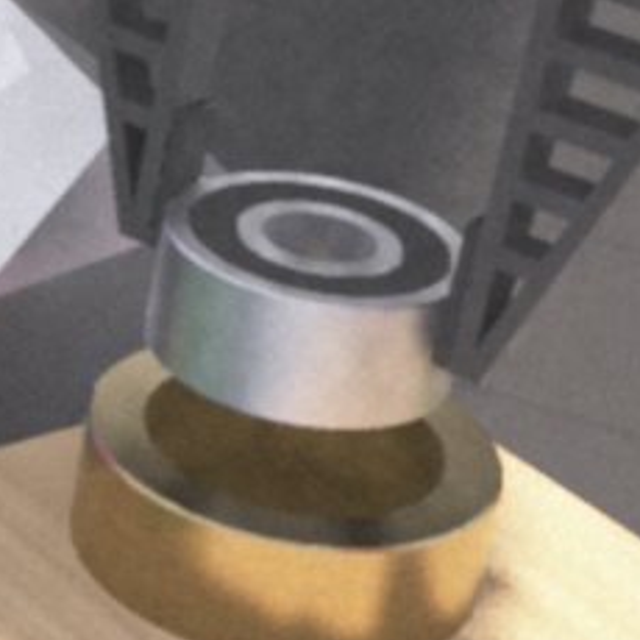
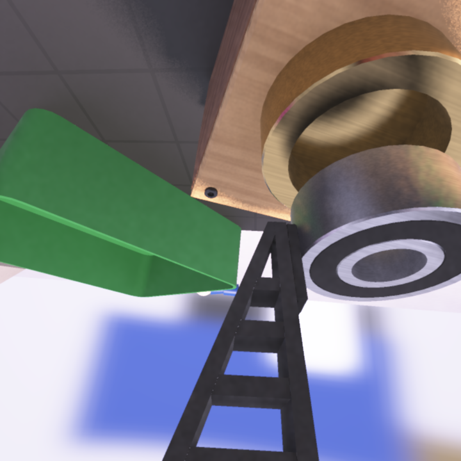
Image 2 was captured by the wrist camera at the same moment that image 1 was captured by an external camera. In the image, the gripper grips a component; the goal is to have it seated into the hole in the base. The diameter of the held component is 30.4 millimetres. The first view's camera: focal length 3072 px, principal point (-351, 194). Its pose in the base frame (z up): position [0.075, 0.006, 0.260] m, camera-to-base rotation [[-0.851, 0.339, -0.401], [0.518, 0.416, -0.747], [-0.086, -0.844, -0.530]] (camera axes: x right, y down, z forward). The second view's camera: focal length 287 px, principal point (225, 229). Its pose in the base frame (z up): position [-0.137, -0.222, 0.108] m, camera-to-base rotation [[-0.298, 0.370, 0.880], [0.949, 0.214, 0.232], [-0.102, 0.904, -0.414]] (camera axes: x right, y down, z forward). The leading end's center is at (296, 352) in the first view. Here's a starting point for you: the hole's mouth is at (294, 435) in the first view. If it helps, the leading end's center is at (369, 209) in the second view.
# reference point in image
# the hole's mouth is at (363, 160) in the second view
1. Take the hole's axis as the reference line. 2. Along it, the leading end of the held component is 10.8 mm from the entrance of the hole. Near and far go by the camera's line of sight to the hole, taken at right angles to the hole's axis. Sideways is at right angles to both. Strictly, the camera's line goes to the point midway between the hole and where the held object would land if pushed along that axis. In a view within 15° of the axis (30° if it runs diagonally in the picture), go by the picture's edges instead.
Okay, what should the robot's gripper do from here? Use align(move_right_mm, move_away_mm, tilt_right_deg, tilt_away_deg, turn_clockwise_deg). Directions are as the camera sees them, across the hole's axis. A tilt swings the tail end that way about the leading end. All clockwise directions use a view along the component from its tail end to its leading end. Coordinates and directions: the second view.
align(1.6, -2.3, -1, 2, 0)

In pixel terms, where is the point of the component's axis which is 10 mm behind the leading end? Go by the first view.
(314, 263)

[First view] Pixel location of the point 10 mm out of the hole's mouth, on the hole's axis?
(310, 350)

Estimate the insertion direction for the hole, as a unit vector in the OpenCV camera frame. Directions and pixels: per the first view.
[-0.07, 0.89, 0.45]

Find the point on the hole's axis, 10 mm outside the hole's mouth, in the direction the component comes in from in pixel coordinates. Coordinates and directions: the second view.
(374, 196)

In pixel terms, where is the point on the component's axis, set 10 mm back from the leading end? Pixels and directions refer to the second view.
(383, 252)

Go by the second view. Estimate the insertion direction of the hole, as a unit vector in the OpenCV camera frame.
[0.05, -0.82, 0.57]

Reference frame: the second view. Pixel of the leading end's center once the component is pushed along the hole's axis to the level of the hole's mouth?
(357, 170)

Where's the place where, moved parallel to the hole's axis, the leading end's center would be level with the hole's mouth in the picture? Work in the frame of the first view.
(279, 444)

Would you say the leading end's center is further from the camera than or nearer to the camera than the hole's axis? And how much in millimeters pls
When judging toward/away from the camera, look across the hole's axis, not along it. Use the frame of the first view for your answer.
3 mm nearer

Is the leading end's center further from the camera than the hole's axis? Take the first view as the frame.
No
